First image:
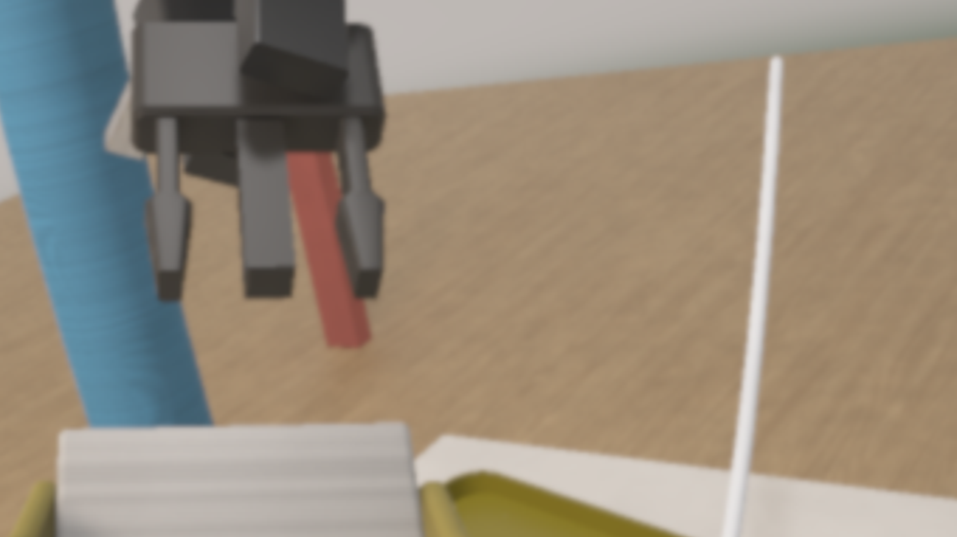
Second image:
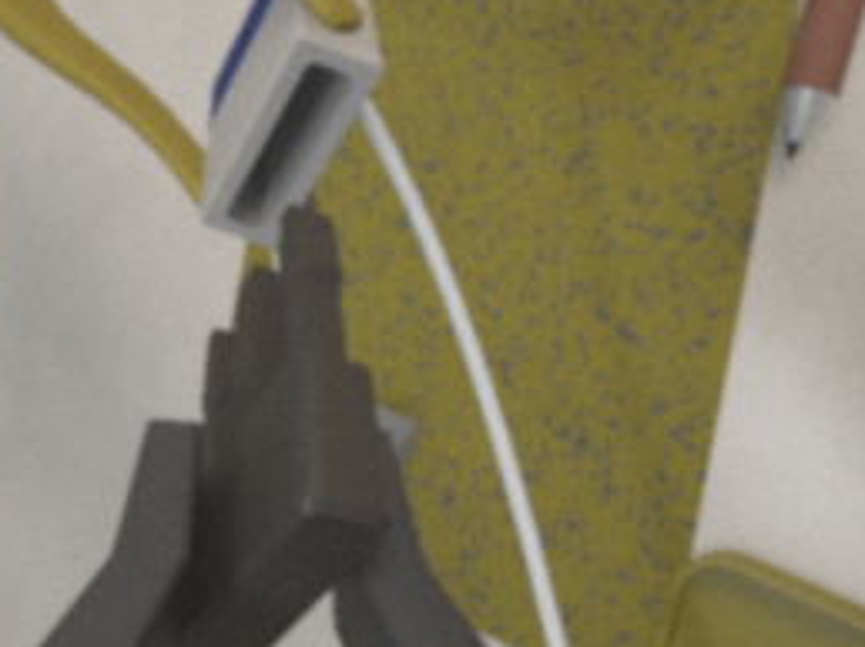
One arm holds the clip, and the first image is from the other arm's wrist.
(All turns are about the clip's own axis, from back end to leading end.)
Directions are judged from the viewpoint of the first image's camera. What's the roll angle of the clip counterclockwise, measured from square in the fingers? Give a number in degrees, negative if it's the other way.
21

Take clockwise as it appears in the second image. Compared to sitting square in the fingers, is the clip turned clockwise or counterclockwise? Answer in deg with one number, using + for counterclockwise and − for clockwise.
-21

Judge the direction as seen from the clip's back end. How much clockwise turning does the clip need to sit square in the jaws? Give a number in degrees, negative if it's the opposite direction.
-21
